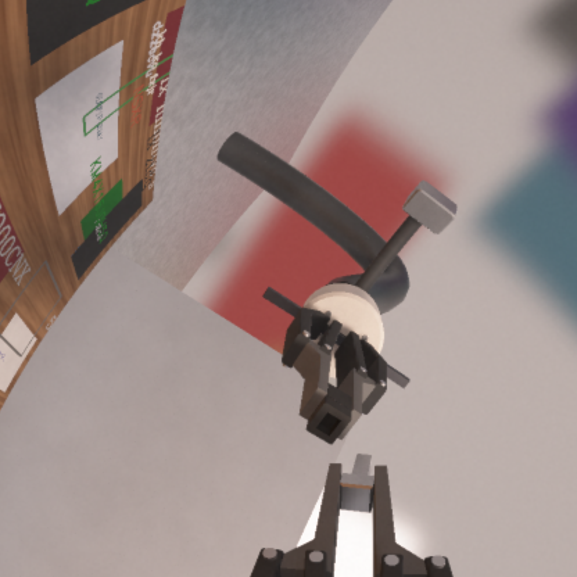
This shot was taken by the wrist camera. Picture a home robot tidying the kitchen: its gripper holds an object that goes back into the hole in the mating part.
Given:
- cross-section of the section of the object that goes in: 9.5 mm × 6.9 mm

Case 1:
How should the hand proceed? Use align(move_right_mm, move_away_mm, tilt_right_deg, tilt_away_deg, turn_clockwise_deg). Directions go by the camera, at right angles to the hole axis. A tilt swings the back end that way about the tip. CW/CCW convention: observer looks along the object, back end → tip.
align(-17.1, -14.0, 8, 5, 33)
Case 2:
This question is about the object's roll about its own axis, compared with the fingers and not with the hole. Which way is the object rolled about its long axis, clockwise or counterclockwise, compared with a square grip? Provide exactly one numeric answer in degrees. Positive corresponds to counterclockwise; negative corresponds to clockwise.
0
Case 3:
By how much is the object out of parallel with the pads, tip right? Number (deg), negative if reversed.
+6
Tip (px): [364, 463]
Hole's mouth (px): [328, 424]
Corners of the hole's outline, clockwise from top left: [327, 412], [341, 420], [329, 436], [315, 428]
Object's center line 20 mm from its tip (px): [358, 485]
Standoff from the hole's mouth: 11.2 mm
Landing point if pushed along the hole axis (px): [363, 450]
